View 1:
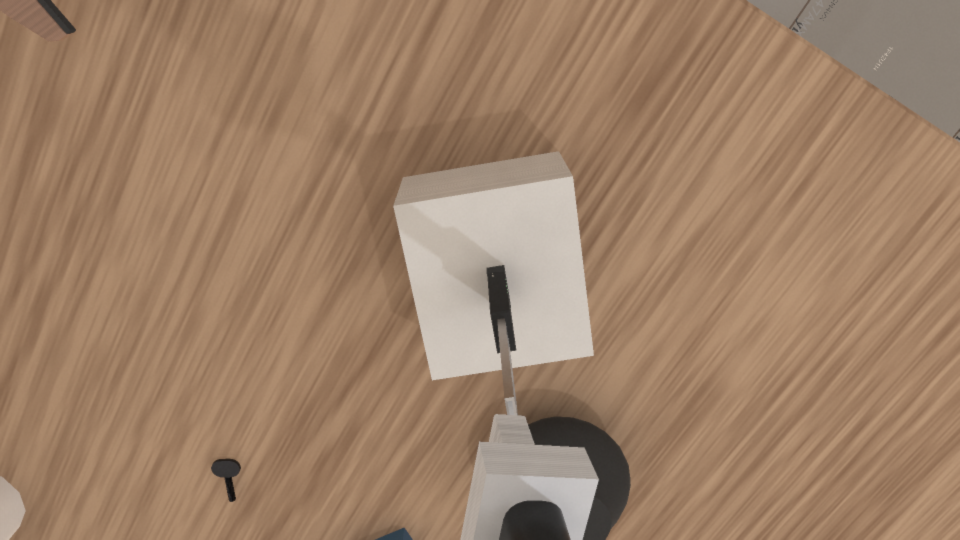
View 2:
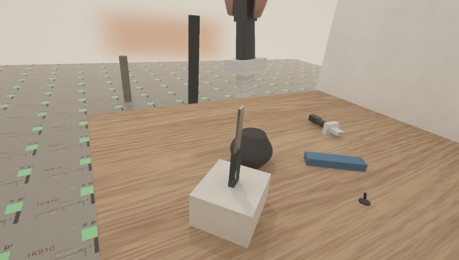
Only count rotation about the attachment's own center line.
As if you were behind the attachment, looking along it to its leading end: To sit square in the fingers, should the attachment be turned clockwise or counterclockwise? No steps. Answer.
counterclockwise
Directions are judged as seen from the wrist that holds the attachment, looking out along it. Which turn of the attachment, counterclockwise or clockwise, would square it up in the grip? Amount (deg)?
counterclockwise, 13°
